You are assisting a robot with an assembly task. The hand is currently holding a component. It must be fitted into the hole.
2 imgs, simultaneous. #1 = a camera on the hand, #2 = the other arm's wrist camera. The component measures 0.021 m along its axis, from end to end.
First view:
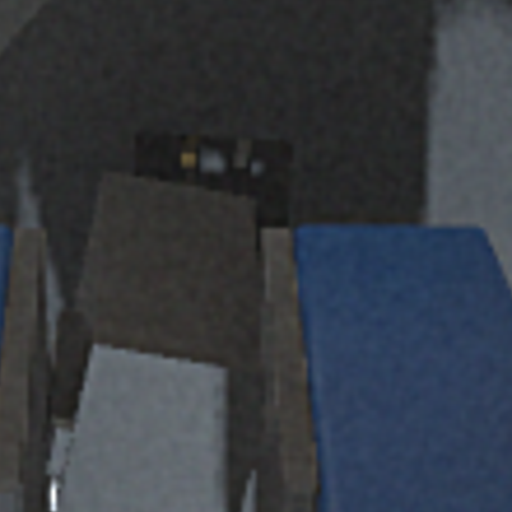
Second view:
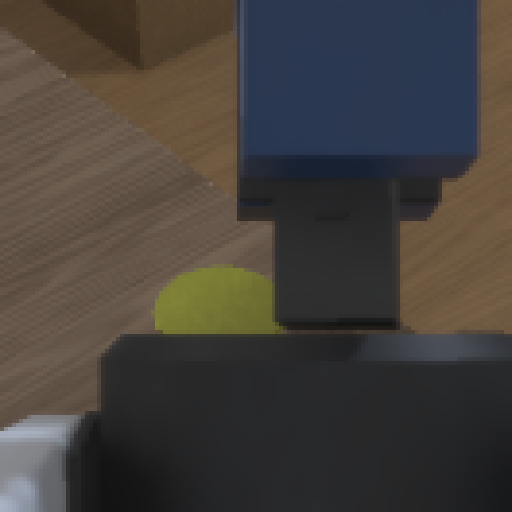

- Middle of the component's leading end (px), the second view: (338, 326)
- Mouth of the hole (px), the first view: (210, 227)
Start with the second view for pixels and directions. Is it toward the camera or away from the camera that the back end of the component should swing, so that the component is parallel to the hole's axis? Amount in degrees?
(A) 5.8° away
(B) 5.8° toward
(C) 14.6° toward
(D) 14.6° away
B
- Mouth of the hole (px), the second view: (311, 333)
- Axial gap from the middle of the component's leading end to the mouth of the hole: 0.6 mm
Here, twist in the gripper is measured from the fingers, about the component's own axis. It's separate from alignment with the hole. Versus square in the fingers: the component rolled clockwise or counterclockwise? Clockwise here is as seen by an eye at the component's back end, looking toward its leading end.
Clockwise
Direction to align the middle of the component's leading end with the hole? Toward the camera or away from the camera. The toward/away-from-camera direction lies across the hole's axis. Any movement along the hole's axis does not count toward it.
Away
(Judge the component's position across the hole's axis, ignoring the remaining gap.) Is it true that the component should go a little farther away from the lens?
Yes
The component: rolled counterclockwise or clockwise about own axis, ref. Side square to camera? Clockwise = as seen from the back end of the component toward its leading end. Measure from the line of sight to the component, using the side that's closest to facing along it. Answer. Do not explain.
Clockwise
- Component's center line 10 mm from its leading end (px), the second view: (337, 223)
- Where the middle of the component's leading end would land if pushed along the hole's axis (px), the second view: (338, 333)
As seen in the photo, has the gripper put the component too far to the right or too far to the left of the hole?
It has put it too far to the right.
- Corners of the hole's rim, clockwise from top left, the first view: (135, 131), (293, 141), (283, 319), (131, 309)
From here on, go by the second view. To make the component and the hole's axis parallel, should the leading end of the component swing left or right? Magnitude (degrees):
Left, 0.4°
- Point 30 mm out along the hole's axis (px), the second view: (310, 23)
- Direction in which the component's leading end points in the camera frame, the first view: [0.01, -0.48, 0.88]
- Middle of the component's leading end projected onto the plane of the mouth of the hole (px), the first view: (159, 261)
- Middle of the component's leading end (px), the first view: (158, 267)
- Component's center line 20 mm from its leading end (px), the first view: (158, 457)
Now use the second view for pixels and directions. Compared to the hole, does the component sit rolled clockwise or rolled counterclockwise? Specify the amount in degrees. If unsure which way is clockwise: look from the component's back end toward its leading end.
Clockwise, 10.5°
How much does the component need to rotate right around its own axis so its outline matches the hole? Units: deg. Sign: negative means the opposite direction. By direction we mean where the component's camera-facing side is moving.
+10.5
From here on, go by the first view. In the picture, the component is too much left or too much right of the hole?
Too much left
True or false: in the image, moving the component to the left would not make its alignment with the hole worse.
False
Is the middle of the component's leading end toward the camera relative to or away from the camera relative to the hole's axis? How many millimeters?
Away, 2.8 mm
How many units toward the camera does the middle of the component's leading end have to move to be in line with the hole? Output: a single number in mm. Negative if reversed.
+2.8
